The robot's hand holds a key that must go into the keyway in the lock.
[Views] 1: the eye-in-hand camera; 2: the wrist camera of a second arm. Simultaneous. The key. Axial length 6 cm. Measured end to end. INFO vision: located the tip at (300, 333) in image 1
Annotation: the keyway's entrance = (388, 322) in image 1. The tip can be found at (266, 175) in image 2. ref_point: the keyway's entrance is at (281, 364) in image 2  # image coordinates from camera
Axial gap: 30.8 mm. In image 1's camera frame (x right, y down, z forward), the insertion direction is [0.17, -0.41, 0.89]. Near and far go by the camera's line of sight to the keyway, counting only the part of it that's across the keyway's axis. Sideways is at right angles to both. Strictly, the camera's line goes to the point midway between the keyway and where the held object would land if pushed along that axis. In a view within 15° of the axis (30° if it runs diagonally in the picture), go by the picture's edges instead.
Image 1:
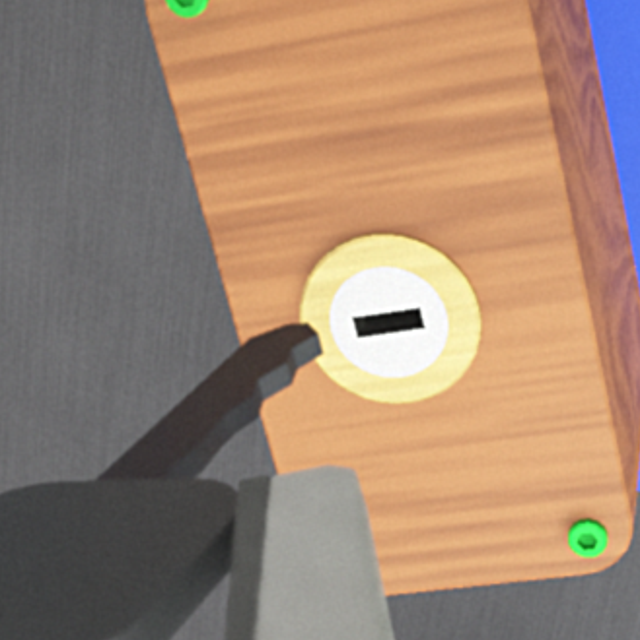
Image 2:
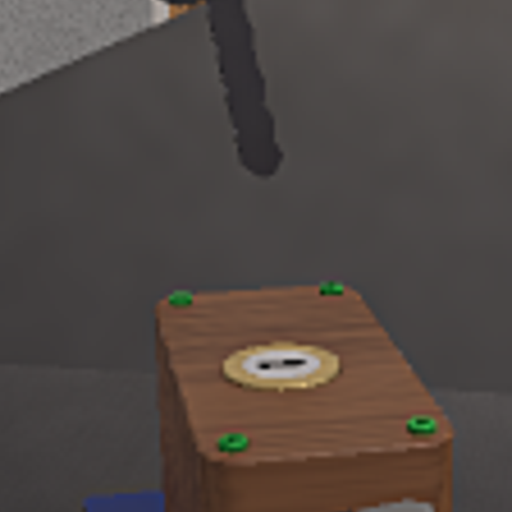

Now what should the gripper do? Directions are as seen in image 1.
Tilt the key's back end 10 deg right and 7 deg towards the camera, pivoting on its tip. Shift the key 7.8 mm right and 9.5 mm away from the camera. Then push it straight in.

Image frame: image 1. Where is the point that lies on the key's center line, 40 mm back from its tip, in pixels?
(85, 541)

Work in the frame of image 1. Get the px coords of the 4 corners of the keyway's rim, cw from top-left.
(351, 316), (420, 306), (426, 329), (356, 339)

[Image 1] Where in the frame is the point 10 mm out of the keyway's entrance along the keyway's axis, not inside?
(372, 358)

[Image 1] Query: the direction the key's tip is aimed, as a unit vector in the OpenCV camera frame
[0.37, -0.42, 0.83]

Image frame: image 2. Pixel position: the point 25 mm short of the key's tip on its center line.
(236, 38)

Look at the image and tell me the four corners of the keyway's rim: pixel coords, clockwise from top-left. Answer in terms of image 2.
(257, 363), (303, 359), (306, 365), (259, 368)

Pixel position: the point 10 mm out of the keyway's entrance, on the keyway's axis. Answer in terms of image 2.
(280, 309)

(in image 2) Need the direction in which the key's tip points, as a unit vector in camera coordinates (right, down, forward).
[0.17, 0.90, 0.41]

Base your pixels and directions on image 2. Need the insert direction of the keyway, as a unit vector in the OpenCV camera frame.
[-0.03, 0.93, 0.37]

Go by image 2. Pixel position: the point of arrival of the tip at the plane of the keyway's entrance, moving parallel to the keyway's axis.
(268, 340)

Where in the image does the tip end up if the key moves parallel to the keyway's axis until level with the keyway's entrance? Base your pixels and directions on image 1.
(361, 223)

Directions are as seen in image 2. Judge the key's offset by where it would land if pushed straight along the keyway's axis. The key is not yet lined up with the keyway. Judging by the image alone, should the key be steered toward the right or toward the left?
Toward the right
